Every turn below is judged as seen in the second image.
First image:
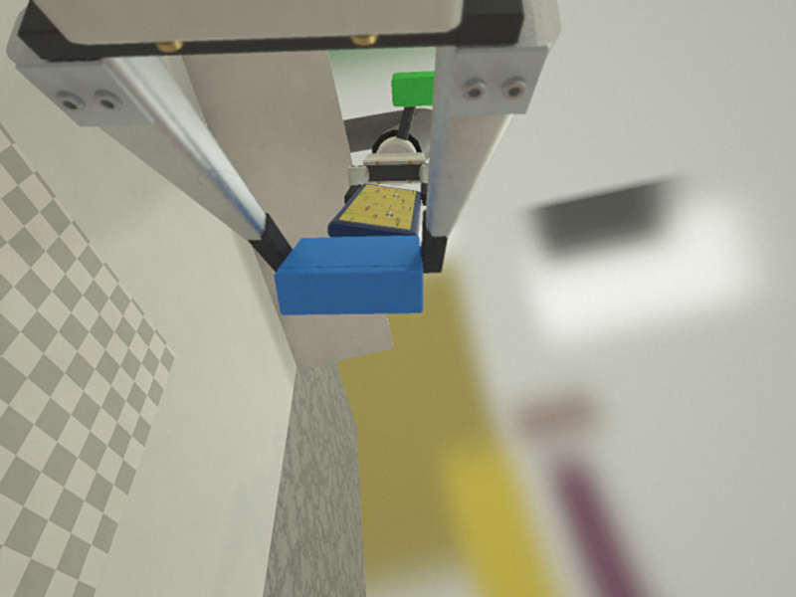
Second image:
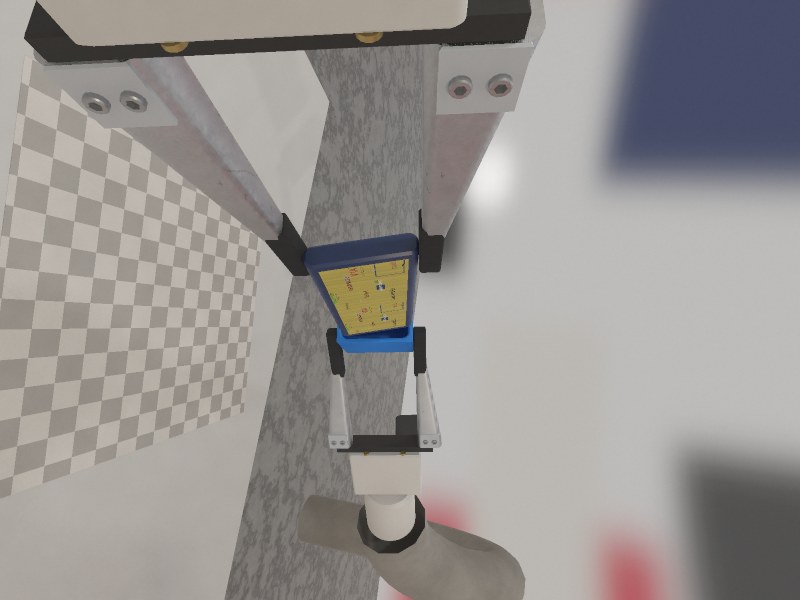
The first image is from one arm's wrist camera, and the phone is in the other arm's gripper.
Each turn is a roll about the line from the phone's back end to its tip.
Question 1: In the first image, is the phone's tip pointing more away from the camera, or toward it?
Toward
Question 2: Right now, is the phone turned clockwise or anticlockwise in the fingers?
Anticlockwise
